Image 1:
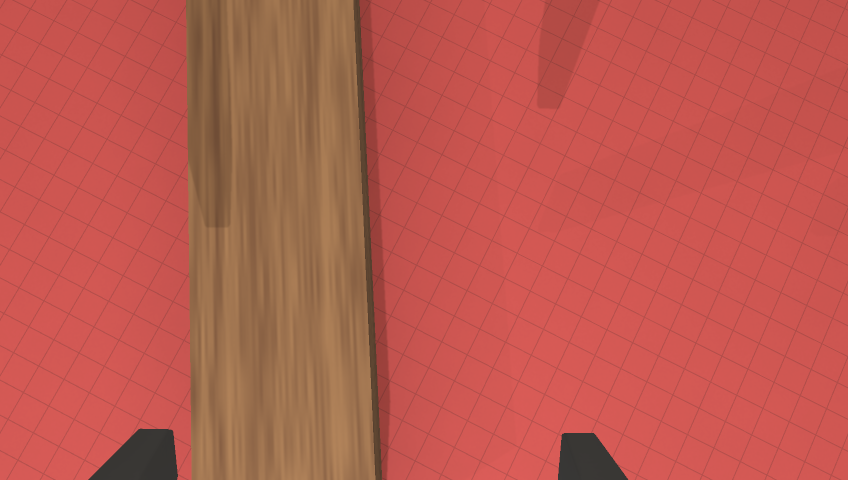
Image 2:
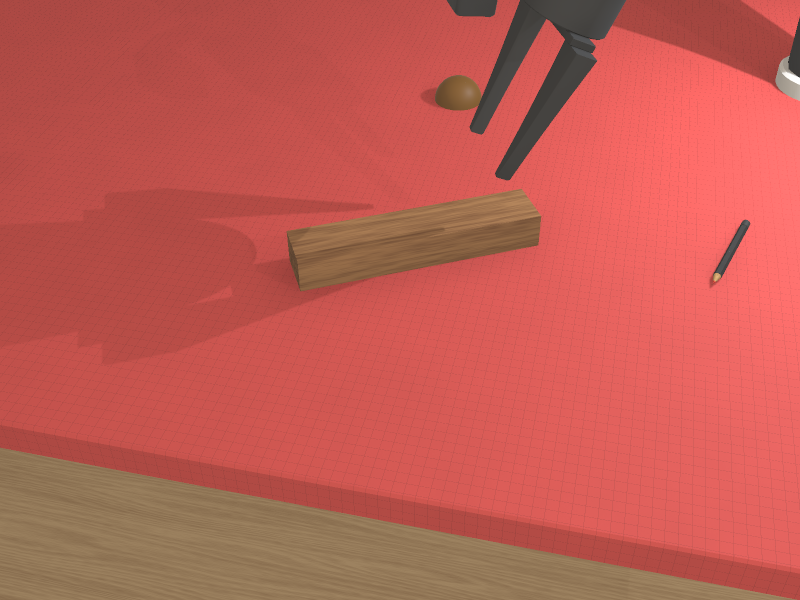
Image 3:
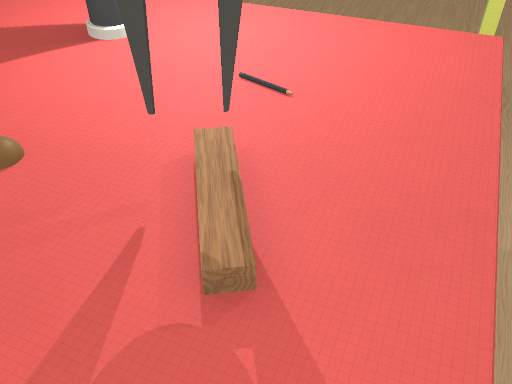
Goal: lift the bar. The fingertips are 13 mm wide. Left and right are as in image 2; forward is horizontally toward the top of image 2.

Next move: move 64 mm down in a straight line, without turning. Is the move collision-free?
No.
